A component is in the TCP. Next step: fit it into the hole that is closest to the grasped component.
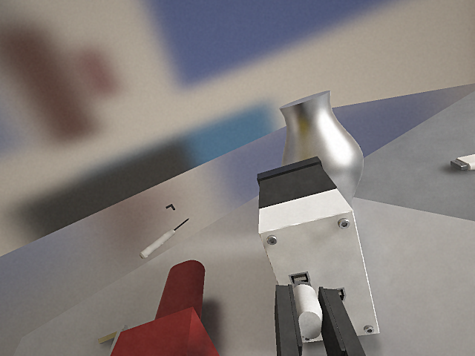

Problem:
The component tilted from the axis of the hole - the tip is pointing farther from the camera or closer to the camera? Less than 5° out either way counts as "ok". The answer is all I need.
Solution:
Farther
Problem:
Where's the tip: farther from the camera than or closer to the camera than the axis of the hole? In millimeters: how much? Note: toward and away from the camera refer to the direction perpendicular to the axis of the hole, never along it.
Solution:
0 mm
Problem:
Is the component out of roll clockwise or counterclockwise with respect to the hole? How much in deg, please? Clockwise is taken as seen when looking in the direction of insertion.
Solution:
Clockwise, 19°
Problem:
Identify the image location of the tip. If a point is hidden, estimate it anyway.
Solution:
(301,288)
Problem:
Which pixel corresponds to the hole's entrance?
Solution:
(300,280)
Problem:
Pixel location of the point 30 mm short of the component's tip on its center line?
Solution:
(308,318)
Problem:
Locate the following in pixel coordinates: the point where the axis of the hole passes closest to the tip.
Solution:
(301,287)
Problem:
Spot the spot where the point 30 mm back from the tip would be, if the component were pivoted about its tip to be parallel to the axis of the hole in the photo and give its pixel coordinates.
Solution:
(313,347)
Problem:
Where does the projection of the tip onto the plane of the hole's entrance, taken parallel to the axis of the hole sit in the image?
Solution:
(300,280)
